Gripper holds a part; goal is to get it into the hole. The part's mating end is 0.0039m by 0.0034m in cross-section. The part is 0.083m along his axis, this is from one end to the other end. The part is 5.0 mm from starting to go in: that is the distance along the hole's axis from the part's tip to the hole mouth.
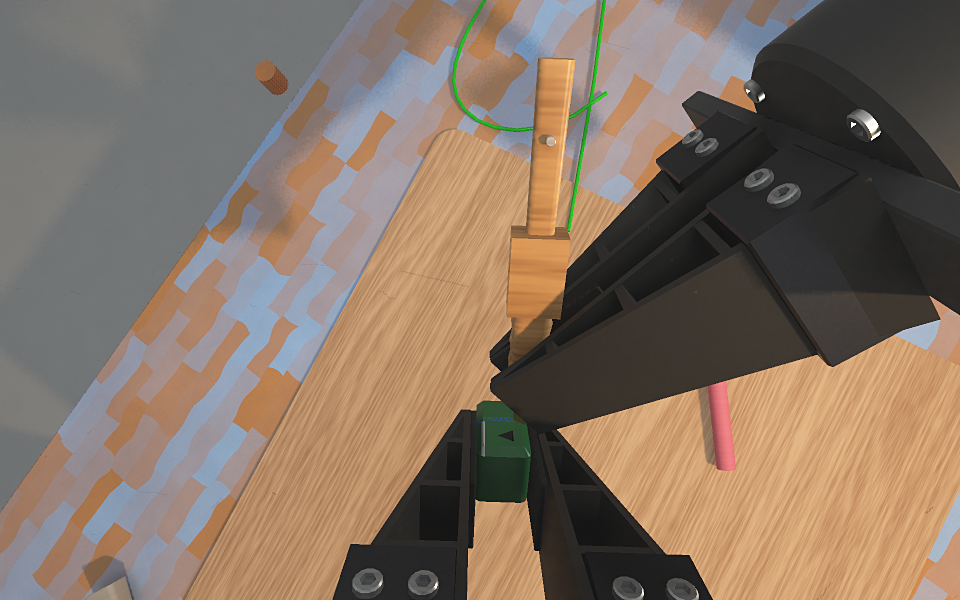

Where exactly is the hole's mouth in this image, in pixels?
(508, 435)
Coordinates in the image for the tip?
(521, 420)
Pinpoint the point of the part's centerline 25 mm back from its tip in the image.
(529, 339)
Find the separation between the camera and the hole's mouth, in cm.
13.3 cm
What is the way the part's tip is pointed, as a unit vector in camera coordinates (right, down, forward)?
[-0.03, 0.86, 0.51]
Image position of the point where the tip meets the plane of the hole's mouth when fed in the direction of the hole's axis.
(520, 436)
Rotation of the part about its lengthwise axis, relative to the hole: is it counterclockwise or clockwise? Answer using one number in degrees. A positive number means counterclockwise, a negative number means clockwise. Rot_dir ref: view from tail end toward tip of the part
-1.3
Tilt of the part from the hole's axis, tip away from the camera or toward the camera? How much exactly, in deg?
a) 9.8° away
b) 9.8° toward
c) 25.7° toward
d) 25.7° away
a
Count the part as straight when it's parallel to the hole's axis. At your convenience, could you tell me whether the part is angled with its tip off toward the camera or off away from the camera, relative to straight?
Away
